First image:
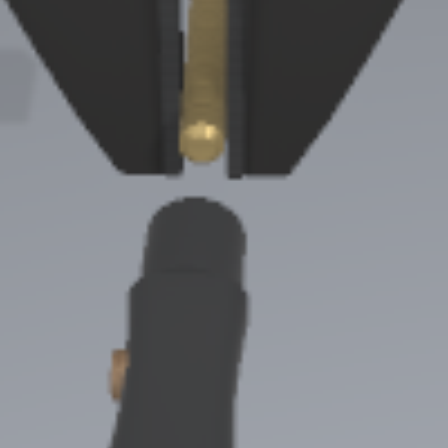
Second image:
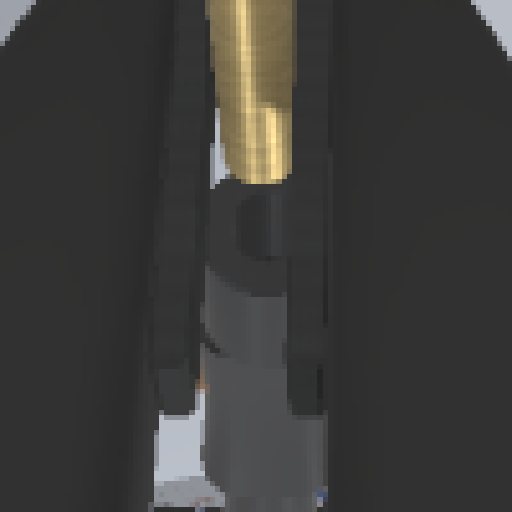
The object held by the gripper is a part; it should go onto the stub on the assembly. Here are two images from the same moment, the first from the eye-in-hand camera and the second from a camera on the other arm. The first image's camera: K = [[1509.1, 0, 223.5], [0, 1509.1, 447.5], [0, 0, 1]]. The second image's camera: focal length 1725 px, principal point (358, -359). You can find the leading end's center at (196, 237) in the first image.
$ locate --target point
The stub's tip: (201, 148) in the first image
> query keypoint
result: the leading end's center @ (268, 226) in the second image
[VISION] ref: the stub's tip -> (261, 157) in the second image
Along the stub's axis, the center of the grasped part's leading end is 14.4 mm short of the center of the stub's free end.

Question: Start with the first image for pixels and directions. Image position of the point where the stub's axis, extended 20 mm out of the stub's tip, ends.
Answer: (195, 247)
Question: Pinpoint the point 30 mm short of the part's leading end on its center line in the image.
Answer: (176, 416)
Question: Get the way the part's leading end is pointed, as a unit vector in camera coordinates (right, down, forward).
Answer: [0.05, -0.70, 0.71]
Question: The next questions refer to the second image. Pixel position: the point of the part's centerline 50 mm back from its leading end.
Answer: (270, 475)
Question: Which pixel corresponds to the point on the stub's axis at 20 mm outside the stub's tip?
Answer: (271, 291)
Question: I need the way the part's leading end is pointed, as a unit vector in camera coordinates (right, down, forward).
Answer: [0.03, -0.73, -0.69]
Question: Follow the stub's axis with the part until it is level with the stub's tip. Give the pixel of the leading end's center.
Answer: (261, 125)
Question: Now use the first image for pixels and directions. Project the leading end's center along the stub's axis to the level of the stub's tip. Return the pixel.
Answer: (200, 167)
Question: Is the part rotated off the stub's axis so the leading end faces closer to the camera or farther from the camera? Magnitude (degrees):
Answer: closer, 1°
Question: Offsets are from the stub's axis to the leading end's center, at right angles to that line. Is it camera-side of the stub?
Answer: No.
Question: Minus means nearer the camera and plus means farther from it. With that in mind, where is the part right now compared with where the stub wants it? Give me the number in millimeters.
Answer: +2.6 mm
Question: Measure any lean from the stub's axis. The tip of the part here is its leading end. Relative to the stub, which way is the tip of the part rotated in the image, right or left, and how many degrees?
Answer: Right, 2 degrees
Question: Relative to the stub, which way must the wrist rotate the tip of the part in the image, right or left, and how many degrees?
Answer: Left, 2 degrees
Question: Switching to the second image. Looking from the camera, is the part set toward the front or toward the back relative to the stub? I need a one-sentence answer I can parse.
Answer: It is set toward the back.
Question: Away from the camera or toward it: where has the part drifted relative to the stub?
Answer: Away from it
